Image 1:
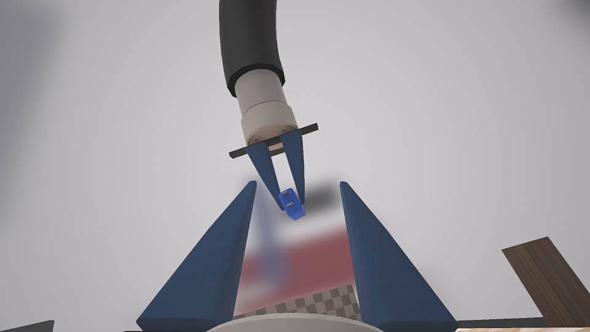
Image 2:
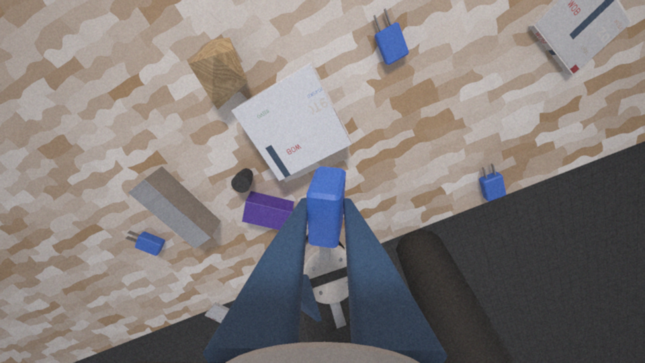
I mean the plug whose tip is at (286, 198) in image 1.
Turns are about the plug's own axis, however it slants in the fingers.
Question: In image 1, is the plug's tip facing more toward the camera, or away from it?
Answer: Toward

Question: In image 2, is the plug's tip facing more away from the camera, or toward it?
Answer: Away
